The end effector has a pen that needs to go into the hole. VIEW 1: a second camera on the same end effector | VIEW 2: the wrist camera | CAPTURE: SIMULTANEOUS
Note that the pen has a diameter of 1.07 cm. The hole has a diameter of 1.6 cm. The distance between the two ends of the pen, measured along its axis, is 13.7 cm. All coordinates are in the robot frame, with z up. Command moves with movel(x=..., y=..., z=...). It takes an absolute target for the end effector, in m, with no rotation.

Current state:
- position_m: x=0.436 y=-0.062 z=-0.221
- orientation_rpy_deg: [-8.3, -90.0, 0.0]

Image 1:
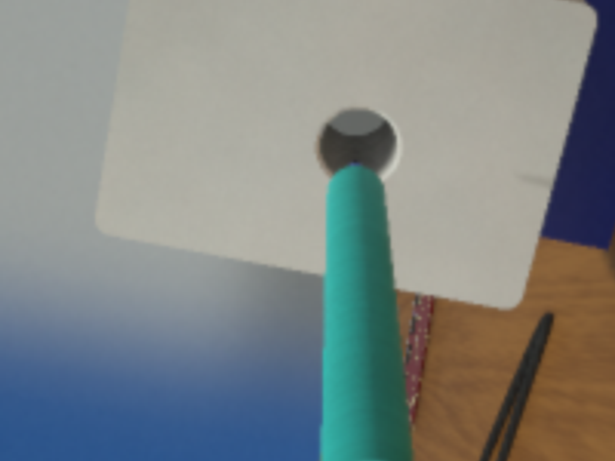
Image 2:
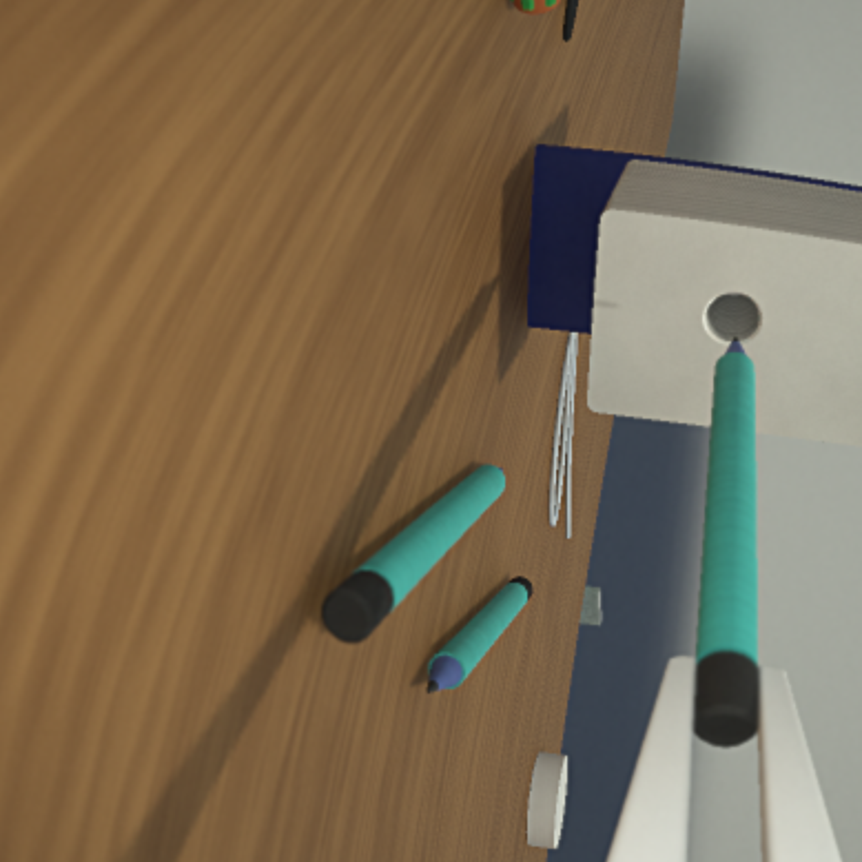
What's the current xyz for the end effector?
x=0.436 y=-0.062 z=-0.221
